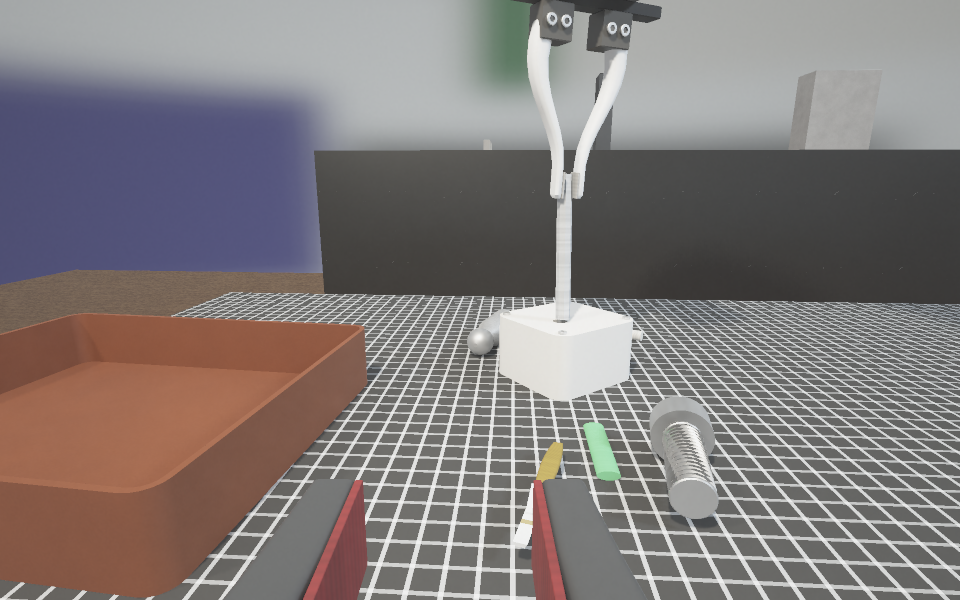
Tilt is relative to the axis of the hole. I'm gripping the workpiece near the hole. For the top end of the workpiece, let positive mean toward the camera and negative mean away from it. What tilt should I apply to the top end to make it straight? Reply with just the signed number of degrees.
5
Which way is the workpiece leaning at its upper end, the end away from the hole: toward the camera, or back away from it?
Back away from it
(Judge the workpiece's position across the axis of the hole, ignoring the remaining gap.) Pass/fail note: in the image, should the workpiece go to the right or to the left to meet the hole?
To the left
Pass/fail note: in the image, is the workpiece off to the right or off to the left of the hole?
Off to the right
